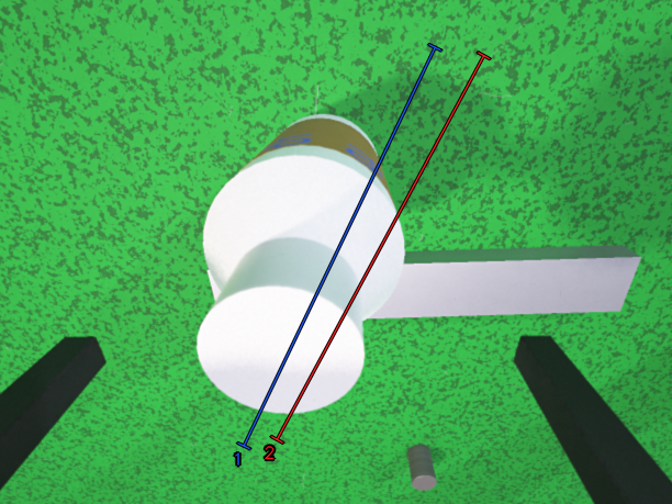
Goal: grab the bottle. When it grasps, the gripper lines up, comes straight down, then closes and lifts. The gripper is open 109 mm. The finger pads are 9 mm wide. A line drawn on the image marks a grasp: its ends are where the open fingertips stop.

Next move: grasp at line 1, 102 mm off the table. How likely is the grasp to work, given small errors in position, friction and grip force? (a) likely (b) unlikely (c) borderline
a
